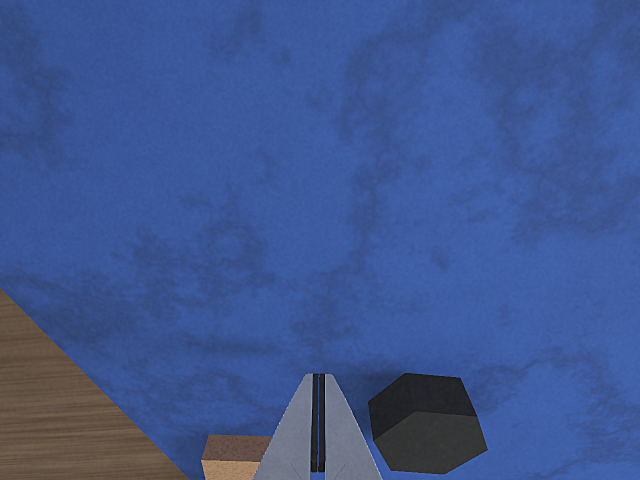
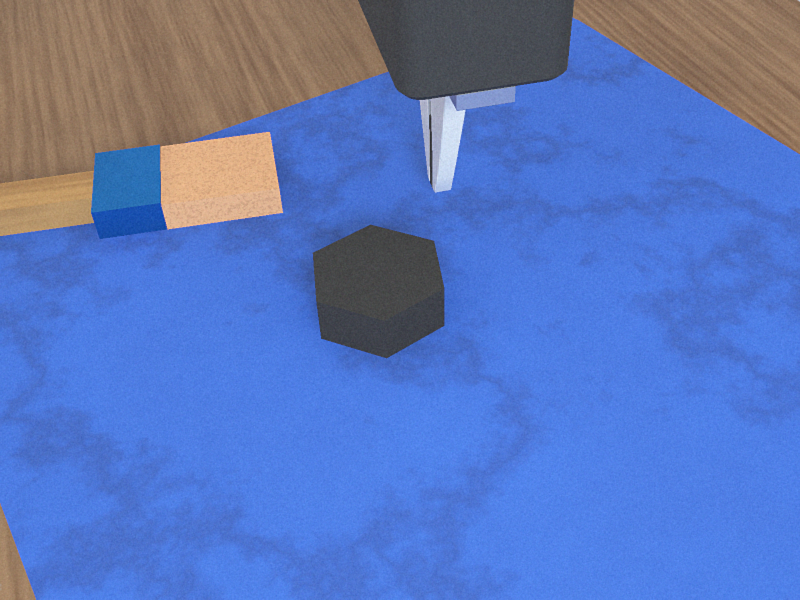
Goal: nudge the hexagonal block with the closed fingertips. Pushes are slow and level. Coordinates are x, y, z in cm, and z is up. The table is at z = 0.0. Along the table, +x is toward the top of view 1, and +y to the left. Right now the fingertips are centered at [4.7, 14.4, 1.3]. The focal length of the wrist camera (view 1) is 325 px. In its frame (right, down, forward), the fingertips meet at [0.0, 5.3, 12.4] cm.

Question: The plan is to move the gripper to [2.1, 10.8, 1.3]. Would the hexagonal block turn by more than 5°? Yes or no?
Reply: No
